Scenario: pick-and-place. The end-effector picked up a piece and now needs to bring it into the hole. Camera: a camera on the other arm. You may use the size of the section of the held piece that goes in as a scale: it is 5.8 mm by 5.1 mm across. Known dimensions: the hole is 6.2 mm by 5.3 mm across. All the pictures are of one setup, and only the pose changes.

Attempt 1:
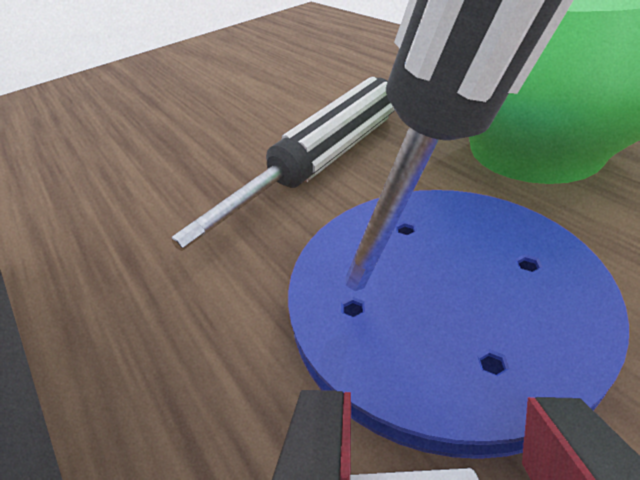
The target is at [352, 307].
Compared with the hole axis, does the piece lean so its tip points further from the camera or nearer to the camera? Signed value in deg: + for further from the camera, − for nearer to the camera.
7
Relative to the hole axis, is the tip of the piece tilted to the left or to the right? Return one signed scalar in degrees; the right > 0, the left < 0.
-18
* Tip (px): [354, 283]
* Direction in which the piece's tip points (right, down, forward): [-0.20, 0.64, 0.74]

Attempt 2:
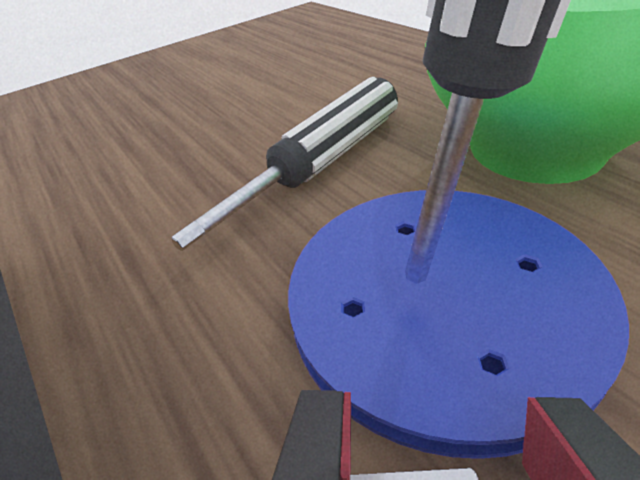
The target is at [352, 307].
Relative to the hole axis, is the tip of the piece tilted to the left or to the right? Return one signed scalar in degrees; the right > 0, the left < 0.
-9
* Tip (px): [415, 276]
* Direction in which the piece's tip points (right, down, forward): [-0.04, 0.73, 0.68]

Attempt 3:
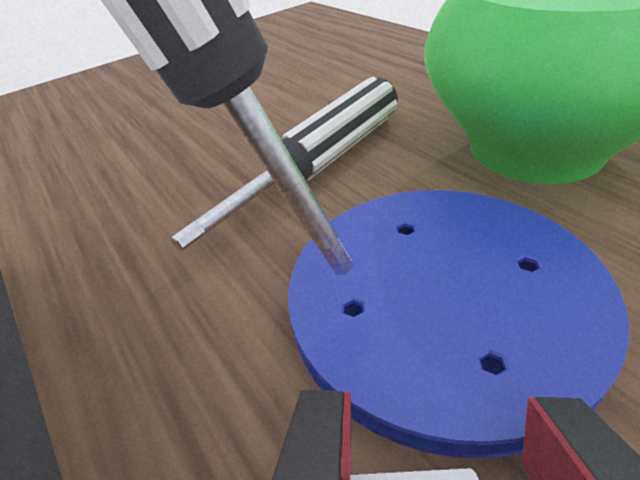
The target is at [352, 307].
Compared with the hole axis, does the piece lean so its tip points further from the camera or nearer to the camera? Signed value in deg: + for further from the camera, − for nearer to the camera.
-2
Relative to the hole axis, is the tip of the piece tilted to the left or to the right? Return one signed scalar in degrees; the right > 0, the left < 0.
20
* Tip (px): [344, 267]
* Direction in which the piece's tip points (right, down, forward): [0.44, 0.68, 0.59]
